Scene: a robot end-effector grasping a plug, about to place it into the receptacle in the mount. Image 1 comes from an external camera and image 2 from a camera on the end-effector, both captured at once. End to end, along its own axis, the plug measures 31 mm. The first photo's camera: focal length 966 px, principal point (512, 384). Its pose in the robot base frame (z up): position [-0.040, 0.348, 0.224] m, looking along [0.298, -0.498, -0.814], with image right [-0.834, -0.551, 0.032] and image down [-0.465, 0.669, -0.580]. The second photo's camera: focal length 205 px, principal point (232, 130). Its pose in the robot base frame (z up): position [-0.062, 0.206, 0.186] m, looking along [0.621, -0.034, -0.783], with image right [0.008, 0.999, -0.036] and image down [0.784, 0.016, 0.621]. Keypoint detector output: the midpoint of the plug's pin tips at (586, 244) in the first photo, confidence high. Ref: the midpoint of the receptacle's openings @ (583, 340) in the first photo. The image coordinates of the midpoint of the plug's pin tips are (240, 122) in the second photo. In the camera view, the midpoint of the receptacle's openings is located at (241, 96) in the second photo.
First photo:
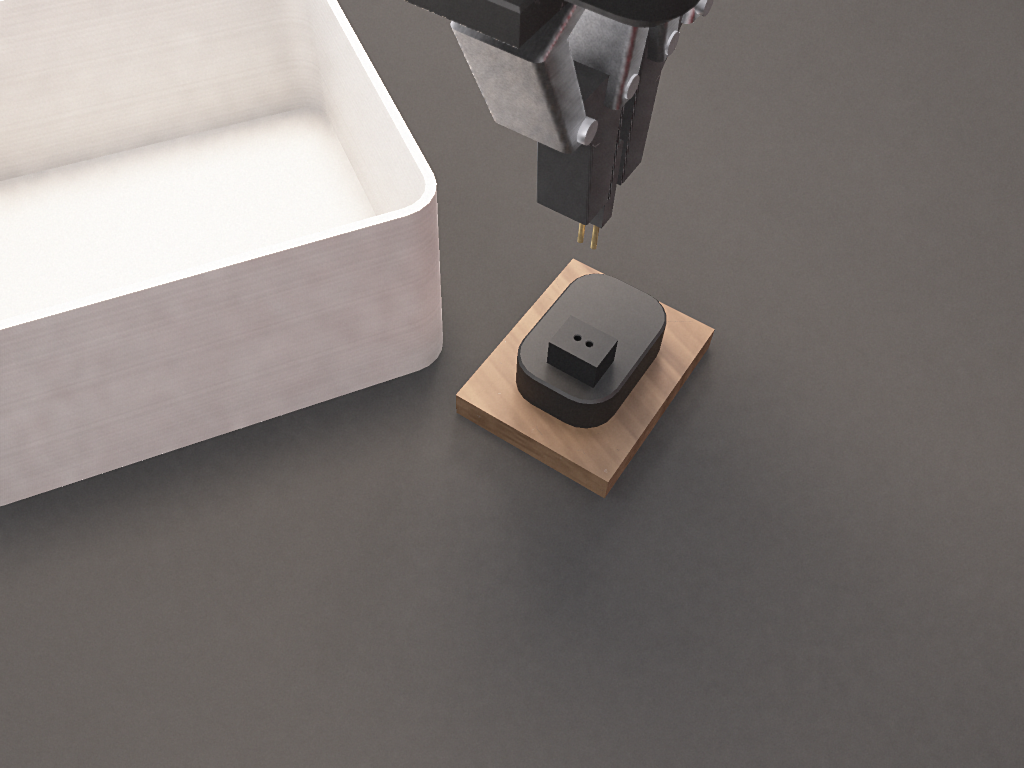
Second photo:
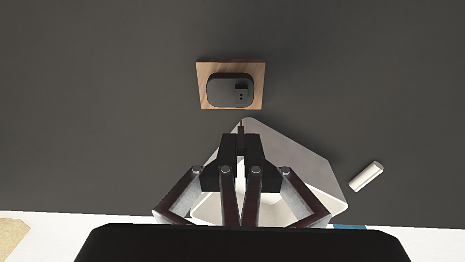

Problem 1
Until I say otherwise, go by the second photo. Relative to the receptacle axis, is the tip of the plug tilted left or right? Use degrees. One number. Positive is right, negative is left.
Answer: 0.0
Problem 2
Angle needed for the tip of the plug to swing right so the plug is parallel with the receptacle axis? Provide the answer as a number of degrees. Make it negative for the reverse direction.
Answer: 0.0
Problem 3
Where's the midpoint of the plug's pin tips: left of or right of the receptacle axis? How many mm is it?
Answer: 0.2 mm left
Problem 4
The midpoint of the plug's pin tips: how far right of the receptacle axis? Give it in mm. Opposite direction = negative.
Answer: -0.2
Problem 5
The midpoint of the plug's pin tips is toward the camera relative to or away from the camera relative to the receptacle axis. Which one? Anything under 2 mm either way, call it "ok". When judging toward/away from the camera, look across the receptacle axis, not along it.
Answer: Away
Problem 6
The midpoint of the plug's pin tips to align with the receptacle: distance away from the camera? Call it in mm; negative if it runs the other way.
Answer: -2.8
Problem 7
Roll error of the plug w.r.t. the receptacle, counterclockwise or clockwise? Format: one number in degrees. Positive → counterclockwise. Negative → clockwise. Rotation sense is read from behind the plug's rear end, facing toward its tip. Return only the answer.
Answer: 0.7
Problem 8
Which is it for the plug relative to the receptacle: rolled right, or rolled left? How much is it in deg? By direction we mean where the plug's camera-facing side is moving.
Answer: 0.7° left
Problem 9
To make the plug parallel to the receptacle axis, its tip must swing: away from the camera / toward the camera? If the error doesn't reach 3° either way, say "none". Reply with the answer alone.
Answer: none
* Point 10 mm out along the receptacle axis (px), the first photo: (587, 315)
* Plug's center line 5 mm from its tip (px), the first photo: (588, 228)
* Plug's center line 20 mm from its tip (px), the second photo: (240, 140)
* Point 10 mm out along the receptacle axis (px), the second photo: (241, 102)
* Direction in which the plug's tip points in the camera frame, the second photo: [0.04, -0.62, 0.78]
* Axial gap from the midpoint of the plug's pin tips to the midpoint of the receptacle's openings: 33.7 mm
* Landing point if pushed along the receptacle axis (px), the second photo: (241, 99)
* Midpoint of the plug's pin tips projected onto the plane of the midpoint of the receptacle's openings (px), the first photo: (574, 335)
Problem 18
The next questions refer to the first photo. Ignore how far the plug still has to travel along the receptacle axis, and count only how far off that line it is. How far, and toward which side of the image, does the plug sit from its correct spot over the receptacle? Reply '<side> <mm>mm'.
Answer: left 2.5mm
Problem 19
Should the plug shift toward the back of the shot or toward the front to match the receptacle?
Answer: Toward the front
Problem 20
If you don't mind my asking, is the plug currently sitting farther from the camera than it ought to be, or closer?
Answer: farther
